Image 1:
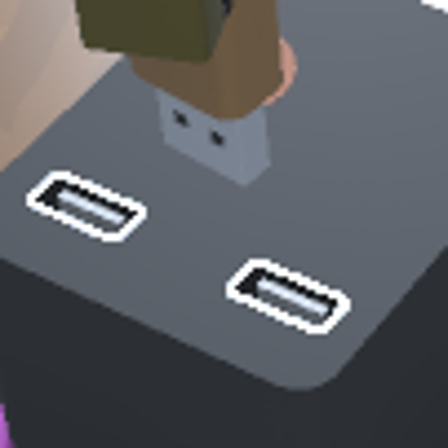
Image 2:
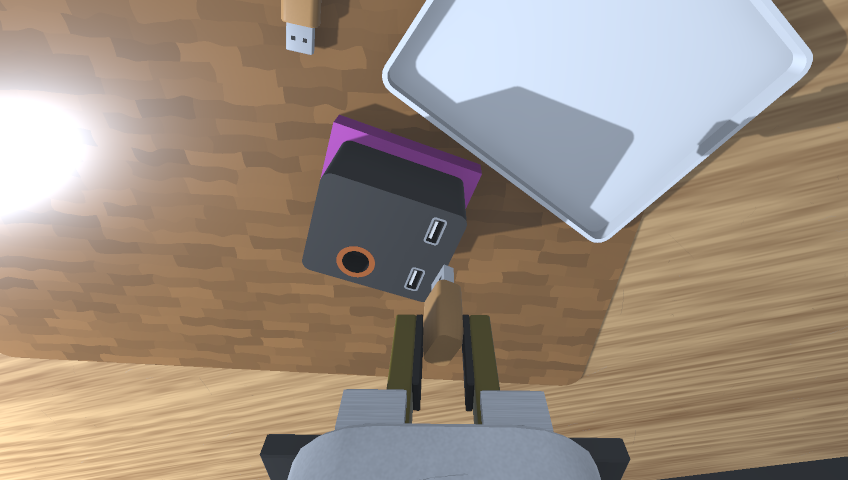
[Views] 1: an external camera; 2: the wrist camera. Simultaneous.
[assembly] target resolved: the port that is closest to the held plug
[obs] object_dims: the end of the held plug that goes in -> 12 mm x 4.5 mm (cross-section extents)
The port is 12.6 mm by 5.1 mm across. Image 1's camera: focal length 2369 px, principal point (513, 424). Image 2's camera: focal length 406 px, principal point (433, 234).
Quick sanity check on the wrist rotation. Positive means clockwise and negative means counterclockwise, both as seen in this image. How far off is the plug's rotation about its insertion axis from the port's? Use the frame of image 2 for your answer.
6°
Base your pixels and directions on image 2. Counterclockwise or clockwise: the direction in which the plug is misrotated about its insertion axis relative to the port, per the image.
clockwise
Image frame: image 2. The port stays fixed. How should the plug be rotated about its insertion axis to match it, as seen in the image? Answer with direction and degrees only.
counterclockwise 6 degrees
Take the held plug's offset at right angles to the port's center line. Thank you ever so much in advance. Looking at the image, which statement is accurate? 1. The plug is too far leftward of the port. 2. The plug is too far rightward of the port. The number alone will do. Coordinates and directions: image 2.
2
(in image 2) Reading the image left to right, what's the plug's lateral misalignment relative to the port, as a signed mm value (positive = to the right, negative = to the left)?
+3.7 mm
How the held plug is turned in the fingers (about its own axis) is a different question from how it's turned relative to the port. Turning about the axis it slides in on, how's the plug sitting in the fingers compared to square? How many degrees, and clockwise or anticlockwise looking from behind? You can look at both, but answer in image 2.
26 degrees clockwise
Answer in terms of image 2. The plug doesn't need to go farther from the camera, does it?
No, it doesn't.
